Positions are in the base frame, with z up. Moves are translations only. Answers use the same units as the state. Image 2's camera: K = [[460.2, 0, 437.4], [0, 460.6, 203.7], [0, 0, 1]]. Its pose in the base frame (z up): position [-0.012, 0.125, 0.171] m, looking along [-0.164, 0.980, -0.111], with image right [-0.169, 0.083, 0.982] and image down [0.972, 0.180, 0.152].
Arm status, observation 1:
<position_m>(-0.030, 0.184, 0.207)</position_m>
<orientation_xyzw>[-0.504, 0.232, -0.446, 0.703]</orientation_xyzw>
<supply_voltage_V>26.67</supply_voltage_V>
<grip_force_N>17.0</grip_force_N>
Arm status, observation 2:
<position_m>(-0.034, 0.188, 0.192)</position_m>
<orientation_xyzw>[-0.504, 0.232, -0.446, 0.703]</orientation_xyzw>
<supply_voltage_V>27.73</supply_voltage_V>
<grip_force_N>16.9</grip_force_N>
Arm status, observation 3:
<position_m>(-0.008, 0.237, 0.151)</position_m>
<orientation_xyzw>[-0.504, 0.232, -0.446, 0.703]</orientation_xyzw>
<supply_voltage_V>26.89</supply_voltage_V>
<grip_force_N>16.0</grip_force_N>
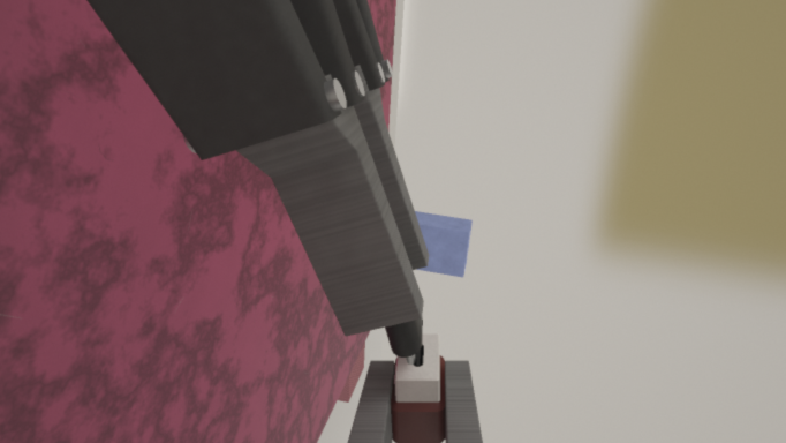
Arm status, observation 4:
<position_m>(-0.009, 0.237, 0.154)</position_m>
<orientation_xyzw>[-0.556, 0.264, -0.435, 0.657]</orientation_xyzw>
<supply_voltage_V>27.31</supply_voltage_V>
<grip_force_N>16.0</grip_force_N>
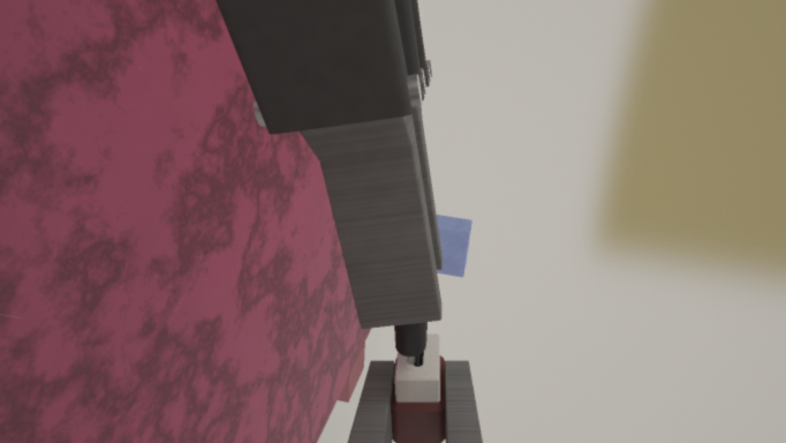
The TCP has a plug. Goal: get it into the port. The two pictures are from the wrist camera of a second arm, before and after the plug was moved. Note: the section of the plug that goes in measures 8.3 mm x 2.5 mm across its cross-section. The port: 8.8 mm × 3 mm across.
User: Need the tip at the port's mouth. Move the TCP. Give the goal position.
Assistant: (-0.009, 0.237, 0.156)
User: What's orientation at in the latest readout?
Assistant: [-0.556, 0.264, -0.435, 0.657]
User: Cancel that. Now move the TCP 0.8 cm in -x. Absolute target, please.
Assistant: (-0.017, 0.237, 0.154)
